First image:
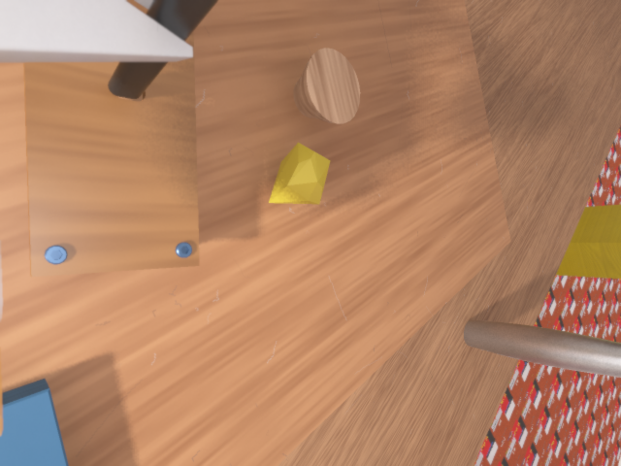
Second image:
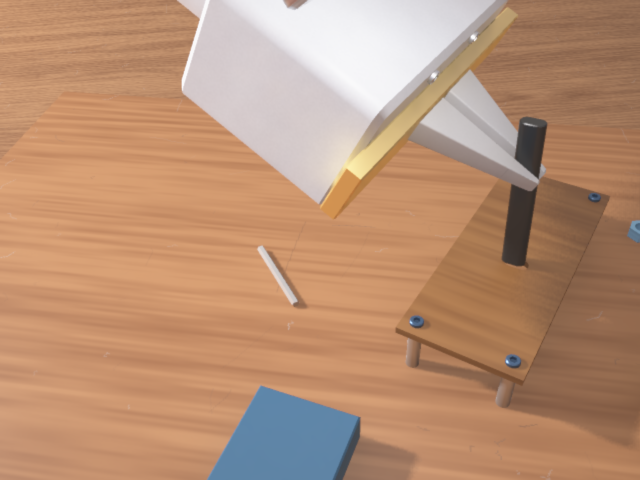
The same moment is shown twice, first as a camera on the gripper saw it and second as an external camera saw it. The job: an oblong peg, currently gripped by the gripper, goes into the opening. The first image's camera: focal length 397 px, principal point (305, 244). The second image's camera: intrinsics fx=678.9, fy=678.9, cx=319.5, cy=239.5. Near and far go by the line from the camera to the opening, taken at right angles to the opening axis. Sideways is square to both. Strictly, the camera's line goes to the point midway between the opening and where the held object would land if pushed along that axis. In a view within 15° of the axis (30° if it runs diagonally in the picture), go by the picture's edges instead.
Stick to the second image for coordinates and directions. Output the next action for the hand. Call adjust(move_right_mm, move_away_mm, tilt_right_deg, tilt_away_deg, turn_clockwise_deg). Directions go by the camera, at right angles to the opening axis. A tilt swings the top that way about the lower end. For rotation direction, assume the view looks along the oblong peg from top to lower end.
adjust(1.2, -0.2, 3, -1, 0)
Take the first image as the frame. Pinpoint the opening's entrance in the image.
(128, 90)
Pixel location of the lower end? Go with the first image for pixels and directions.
(124, 88)
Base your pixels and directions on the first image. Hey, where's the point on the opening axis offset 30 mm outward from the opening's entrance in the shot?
(165, 52)
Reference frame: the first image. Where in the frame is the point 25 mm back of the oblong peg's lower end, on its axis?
(147, 56)
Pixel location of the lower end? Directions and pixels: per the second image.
(513, 261)
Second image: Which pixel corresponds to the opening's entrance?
(516, 262)
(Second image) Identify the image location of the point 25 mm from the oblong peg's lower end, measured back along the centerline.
(520, 208)
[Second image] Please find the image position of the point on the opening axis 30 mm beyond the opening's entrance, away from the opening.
(530, 201)
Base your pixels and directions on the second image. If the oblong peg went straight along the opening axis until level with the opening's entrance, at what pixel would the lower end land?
(513, 262)
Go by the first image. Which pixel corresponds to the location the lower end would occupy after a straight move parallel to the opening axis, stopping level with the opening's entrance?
(124, 89)
